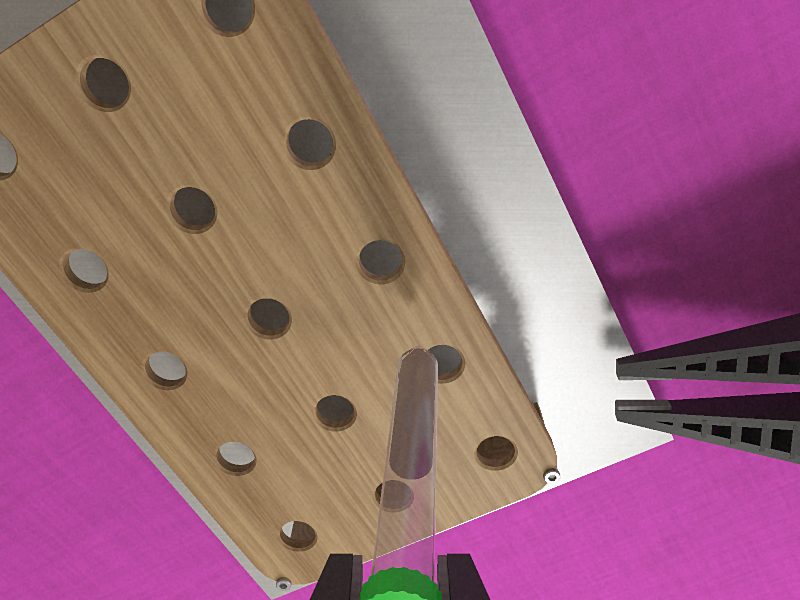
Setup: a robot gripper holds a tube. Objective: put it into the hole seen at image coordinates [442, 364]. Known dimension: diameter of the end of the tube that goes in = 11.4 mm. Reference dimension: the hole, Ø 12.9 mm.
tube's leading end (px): (419, 349)
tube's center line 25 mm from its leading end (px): (415, 394)
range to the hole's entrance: 22.2 cm
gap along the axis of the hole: 12 mm
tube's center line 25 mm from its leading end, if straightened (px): (419, 397)
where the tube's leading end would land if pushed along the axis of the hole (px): (418, 330)
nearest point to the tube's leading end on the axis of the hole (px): (443, 384)

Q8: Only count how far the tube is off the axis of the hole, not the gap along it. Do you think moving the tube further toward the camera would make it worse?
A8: Yes

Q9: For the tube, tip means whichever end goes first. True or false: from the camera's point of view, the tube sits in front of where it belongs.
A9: True

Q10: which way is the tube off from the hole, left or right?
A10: left

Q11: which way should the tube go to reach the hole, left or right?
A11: right

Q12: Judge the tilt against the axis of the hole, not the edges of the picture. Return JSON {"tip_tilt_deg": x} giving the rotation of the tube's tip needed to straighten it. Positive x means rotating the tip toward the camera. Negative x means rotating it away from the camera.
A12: {"tip_tilt_deg": 2}

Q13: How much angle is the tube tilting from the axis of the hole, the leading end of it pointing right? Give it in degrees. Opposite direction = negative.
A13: 2

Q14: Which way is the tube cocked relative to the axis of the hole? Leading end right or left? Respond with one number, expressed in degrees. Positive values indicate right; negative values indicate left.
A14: 2
